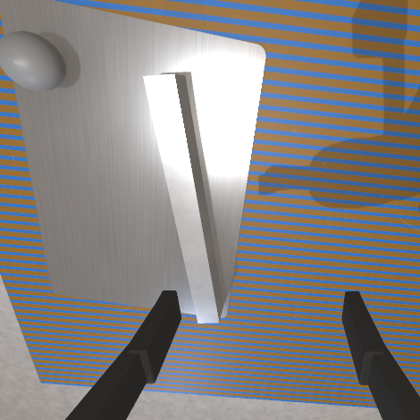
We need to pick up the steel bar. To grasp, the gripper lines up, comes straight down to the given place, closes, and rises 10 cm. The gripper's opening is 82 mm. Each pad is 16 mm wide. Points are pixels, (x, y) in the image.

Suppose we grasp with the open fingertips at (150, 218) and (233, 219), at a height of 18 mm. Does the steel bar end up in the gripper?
Yes.
